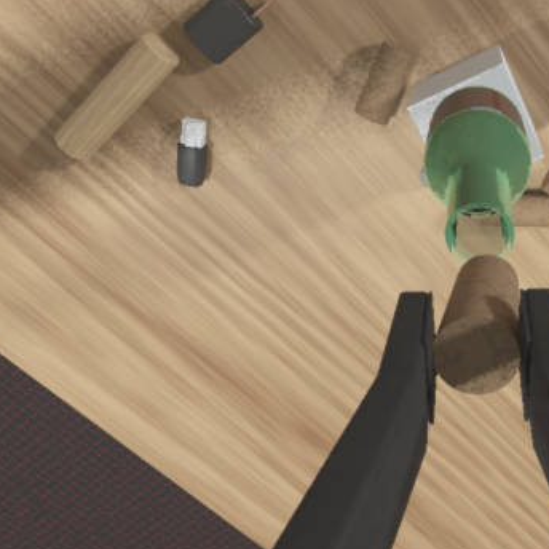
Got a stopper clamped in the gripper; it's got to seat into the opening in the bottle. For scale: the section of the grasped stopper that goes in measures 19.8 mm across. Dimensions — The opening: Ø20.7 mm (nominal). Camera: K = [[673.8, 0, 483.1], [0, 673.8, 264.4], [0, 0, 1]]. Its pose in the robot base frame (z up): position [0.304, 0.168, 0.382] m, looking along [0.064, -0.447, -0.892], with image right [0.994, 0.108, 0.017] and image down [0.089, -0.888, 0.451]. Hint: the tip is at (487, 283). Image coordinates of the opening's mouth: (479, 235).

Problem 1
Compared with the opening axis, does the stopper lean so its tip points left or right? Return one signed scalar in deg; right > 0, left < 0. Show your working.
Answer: Tip at (487, 283)
30 mm back along its center line: (479, 330)
If it were straight, that would be at (490, 339)
The difference has a component of 9.9 px left
At about 3.93 px/mm, that's 9.9 / 3.93 = 2.5 mm
Its rear end leans asin(2.5 / 30) = 5° that way, so its tip points right
Answer: 5
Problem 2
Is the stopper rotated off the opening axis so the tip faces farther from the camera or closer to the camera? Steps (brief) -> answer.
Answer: Tip at (487, 283)
30 mm back along its center line: (479, 330)
If it were straight, that would be at (490, 339)
The difference has a component of 8.9 px closer to the camera
At about 3.32 px/mm, that's 8.9 / 3.32 = 2.7 mm
Its rear end leans asin(2.7 / 30) = 5° that way, so its tip points farther from the camera
Answer: farther
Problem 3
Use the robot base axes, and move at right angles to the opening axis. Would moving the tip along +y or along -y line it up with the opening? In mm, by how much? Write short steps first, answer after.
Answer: Move right ≈ -1.9 mm, along [0.99, 0.14, 0.00]
Move farther from the camera ≈ 3.1 mm, along [0.14, -0.99, 0.00]
y: -1.9 × 0.14 + 3.1 × -0.99 = -3.3 mm
Answer: -y, 3.3 mm
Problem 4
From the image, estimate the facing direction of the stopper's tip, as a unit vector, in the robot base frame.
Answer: [0.10, -0.08, -0.99]
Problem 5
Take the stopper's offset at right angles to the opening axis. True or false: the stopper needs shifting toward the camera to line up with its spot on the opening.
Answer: False
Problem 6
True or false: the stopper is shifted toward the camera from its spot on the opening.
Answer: True
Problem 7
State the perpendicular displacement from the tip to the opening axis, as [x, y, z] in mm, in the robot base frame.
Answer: [-1.5, -3.3, 0.0]
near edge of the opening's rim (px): (478, 208)
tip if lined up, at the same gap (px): (481, 292)
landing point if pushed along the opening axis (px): (484, 227)
